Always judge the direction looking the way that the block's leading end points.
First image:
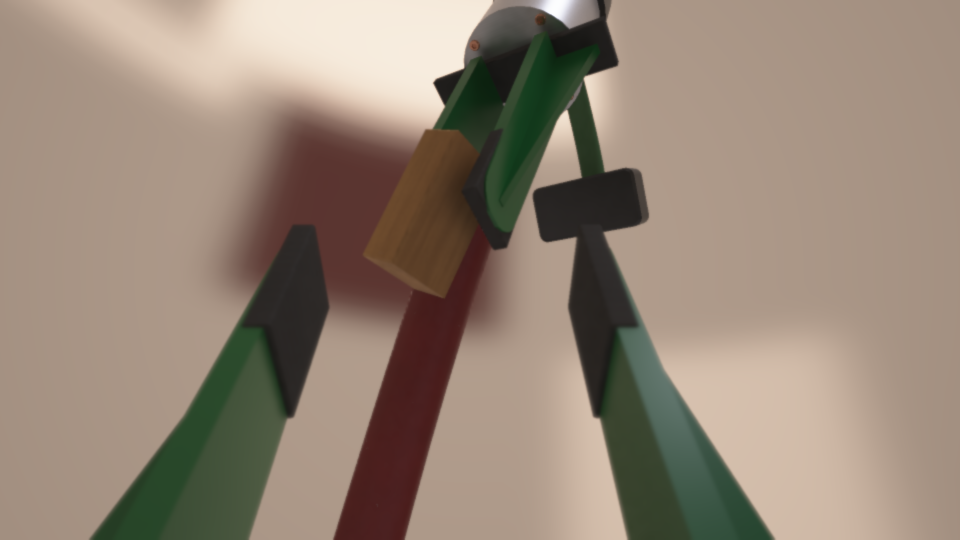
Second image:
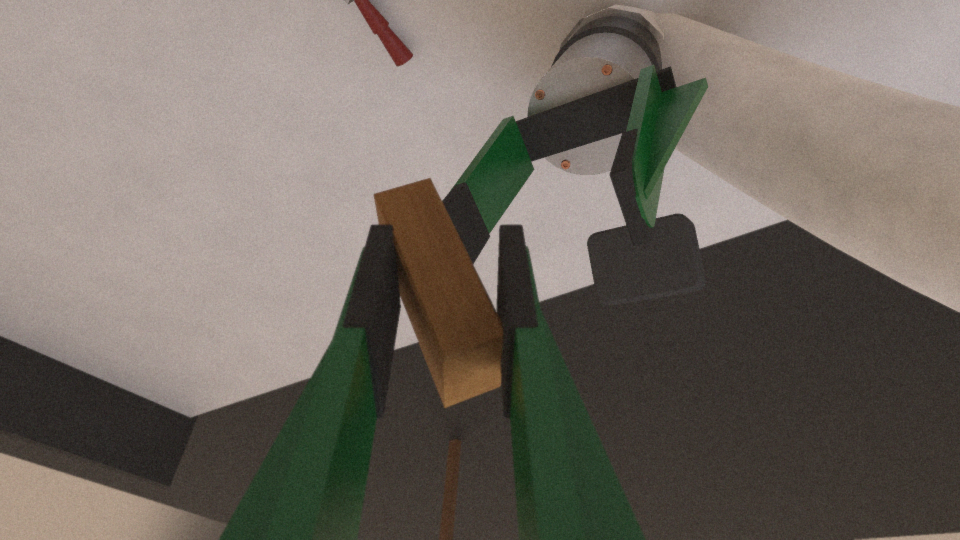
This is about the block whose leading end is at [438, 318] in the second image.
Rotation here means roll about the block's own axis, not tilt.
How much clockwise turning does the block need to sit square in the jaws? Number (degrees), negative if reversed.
22.4
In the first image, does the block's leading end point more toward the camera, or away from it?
Toward
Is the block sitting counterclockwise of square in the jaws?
Yes
